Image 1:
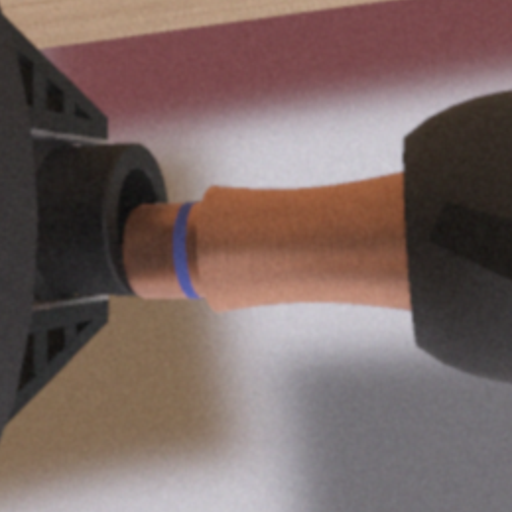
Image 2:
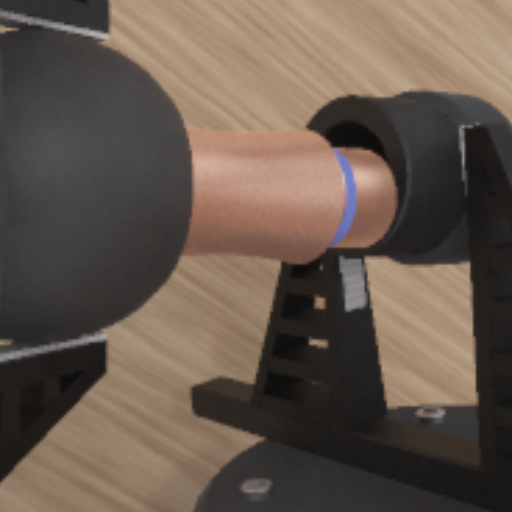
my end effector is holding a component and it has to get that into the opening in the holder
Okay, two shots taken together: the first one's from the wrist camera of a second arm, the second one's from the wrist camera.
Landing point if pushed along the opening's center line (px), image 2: (370, 198)
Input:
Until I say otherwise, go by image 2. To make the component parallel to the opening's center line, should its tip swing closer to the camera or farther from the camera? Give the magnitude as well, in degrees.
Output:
Farther, 3 degrees
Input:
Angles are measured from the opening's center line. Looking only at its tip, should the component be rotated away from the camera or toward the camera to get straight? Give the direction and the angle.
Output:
Away from the camera, 3°
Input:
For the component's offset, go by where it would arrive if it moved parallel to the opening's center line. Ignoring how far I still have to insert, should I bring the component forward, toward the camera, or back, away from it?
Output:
I should bring it back.
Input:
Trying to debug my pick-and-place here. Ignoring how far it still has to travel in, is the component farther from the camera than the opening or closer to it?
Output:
Closer
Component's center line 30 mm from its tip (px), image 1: (364, 242)
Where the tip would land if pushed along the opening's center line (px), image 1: (132, 251)
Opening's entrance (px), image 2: (345, 176)
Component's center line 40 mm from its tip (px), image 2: (96, 188)
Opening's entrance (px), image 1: (140, 219)
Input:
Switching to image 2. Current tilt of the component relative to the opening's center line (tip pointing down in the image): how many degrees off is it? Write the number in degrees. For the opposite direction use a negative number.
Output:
2
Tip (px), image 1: (141, 251)
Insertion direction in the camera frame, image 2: [0.82, 0.01, 0.57]
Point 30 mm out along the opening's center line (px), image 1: (354, 218)
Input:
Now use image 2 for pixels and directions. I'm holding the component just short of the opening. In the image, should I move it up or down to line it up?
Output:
up
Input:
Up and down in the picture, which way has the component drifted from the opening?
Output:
Down
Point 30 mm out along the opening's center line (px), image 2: (167, 173)
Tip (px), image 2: (362, 198)
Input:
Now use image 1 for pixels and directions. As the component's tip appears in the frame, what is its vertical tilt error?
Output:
Tip tilted down
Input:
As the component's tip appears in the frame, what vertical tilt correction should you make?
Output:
Tip tilted up
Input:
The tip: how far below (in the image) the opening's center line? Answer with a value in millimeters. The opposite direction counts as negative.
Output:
5
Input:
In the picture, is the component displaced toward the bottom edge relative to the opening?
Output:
Yes
